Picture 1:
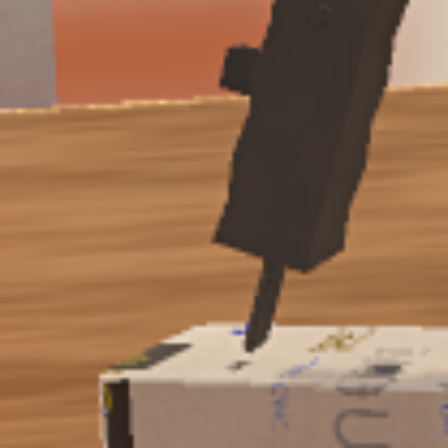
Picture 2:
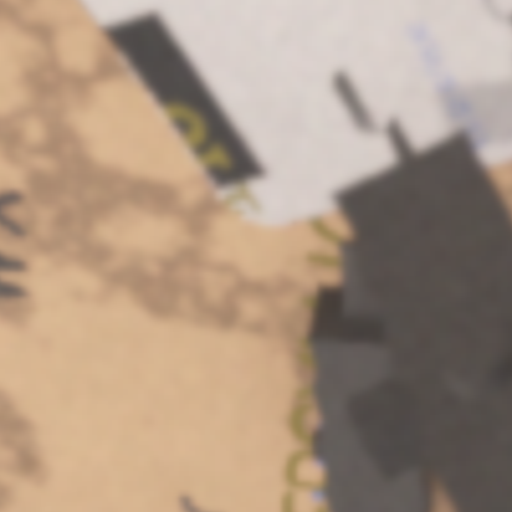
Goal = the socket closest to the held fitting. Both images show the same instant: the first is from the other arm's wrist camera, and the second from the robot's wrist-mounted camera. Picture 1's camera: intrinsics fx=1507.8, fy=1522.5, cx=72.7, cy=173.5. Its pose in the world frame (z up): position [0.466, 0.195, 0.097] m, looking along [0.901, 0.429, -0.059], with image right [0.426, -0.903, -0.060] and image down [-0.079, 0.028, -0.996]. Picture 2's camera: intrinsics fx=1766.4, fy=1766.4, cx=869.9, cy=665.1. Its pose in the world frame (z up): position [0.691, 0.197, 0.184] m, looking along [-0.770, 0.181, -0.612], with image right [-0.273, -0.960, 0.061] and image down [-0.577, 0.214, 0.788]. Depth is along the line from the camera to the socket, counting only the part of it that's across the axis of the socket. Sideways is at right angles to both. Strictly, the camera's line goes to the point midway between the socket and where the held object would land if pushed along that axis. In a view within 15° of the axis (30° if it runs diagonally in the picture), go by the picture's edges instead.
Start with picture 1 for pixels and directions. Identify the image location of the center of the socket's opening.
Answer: [237, 365]
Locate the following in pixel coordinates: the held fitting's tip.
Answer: [253, 345]
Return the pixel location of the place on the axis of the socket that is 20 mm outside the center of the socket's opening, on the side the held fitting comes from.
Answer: [227, 183]
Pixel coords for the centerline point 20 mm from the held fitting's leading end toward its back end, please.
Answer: [298, 168]
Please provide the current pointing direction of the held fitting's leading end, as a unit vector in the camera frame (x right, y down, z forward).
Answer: [-0.20, 0.95, 0.25]
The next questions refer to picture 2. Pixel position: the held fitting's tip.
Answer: [403, 145]
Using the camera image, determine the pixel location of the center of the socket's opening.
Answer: [354, 105]
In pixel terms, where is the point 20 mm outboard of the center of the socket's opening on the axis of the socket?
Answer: [320, 275]
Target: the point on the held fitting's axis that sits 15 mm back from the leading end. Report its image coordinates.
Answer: [451, 259]
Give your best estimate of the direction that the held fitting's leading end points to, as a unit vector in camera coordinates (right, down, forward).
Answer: [-0.38, -0.71, 0.58]
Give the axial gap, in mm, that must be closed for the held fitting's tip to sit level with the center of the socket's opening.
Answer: 2.8 mm
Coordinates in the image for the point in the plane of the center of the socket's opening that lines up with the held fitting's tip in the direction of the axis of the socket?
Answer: [406, 124]
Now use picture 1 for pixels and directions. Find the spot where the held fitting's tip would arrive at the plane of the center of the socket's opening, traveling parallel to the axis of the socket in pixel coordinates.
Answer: [255, 371]
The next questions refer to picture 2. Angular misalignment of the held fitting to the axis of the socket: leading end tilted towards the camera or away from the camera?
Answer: Away
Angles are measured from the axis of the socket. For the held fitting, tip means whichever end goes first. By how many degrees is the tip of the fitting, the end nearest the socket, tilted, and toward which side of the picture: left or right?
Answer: 17° to the left
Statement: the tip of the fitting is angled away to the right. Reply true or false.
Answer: false
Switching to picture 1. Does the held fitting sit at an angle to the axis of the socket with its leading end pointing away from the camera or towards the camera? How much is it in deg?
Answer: Away, 10 degrees
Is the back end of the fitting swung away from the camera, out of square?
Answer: No
